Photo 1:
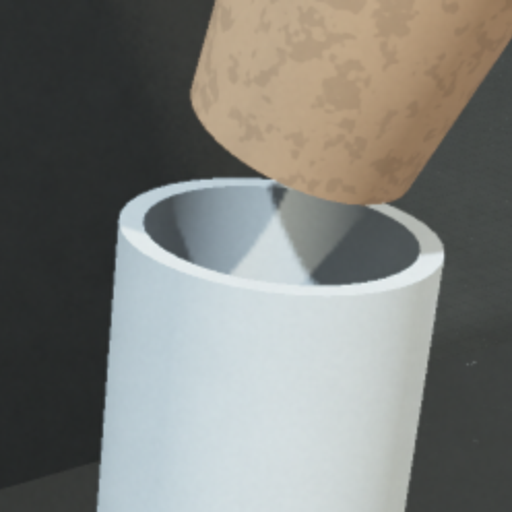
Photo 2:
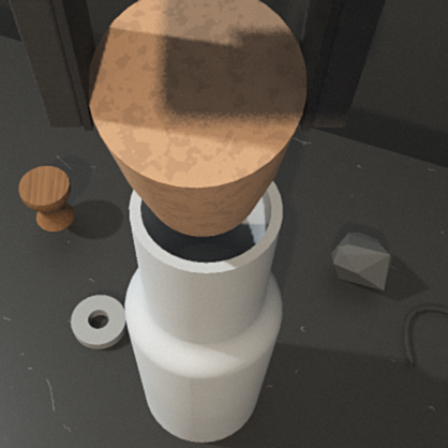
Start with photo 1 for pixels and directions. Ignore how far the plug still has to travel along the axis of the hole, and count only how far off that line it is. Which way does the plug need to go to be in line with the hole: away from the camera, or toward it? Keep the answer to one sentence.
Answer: It needs to go away from the camera.
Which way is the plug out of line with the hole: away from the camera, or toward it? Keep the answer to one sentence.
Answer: It is out of line toward the camera.
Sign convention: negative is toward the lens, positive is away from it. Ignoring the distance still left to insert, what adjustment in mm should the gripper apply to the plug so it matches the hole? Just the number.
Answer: 1
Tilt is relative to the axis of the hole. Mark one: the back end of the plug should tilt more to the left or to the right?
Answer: left
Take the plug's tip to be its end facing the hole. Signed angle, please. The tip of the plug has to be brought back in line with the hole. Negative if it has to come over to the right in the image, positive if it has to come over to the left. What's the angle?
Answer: -17°
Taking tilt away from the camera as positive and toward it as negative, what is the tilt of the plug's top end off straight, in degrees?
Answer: -9°
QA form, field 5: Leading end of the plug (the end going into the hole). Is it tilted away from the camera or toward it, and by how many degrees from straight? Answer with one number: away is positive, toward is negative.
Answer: 9°
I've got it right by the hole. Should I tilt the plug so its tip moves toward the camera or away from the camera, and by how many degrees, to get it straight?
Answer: Tip toward the camera, 9°
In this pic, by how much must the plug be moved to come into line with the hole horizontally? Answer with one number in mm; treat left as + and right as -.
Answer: +1 mm
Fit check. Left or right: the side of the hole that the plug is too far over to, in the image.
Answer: Right
